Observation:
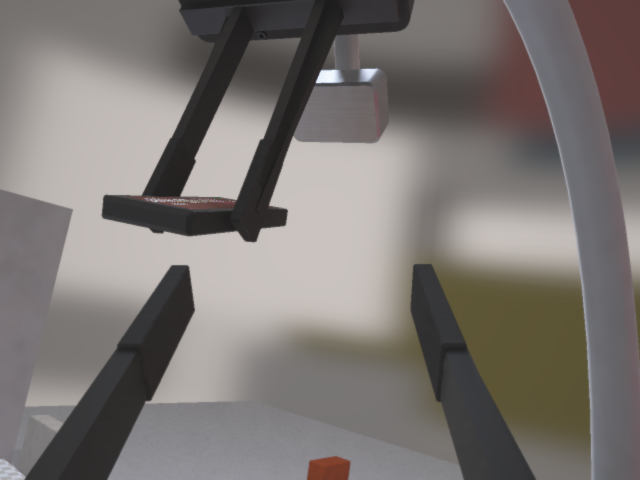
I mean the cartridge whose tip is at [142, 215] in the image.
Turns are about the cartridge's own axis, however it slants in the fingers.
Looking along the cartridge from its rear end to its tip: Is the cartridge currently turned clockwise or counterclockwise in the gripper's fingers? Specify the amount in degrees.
6° counterclockwise
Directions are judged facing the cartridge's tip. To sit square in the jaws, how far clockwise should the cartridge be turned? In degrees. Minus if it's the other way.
-6
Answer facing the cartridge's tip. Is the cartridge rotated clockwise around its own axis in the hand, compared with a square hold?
yes
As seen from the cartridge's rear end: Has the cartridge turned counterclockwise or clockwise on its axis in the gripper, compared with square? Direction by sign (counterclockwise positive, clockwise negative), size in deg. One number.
6
